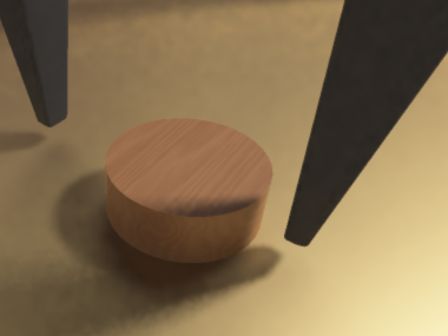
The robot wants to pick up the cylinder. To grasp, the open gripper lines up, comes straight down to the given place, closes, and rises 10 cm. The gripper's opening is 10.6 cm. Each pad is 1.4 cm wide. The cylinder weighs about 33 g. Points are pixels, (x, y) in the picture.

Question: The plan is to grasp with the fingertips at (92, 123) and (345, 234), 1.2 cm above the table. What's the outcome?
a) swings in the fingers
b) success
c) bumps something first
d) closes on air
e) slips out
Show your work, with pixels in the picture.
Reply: Way in: clear.
The fingers overlap it by 0.9 cm from their tips.
Width at the pads: 5.6 cm
Once gripped, the pads press on it about 5° from head-on.
Weight: about 33 g
Center of mass: (184, 184), 0.8 cm horizontally from the middle of where it's gripped
The pads can hold that.
Answer: b
